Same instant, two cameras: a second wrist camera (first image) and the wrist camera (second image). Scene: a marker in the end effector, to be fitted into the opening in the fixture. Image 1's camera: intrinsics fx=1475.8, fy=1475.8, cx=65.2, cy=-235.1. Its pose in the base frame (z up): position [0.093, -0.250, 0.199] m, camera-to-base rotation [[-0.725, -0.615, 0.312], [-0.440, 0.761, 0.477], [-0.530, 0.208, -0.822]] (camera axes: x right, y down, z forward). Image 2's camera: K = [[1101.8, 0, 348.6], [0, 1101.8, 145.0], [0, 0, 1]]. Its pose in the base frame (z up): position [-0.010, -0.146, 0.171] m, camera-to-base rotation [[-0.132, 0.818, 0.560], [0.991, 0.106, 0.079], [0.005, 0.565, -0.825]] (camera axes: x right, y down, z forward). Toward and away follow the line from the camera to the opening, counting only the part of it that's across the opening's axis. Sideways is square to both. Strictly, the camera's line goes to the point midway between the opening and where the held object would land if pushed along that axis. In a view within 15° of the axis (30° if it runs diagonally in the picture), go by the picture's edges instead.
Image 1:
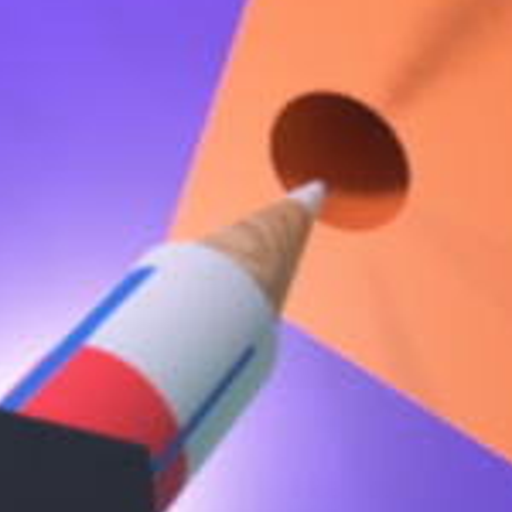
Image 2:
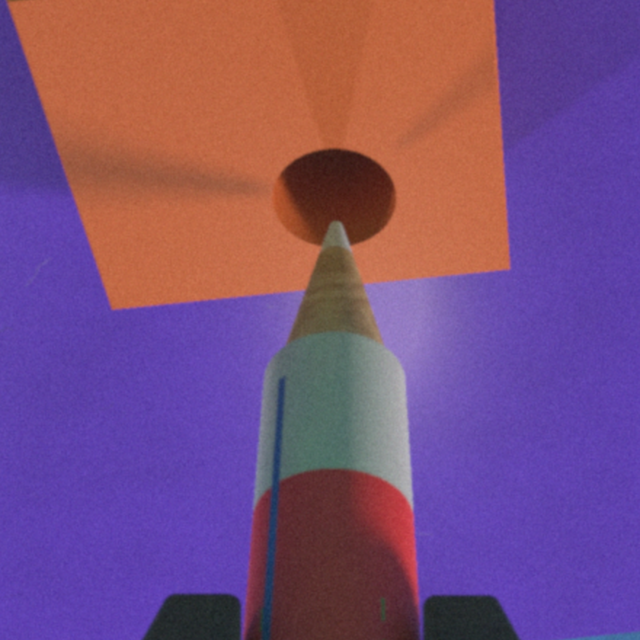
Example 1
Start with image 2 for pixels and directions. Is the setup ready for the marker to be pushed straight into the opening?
Yes. It's lined up and straight, so slide it straight in.
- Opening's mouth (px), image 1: (337, 161)
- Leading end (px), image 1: (318, 188)
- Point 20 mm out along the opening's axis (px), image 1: (274, 232)
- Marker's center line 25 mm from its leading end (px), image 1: (232, 286)
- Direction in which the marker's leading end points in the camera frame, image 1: [0.53, -0.21, 0.82]
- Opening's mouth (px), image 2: (334, 199)
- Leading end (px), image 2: (336, 225)
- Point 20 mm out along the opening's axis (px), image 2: (333, 283)
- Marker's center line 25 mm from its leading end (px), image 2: (334, 341)
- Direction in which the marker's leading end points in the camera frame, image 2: [0.00, -0.57, 0.82]
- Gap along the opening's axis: 7.1 mm
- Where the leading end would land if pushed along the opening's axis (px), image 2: (336, 197)
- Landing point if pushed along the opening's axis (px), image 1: (339, 164)
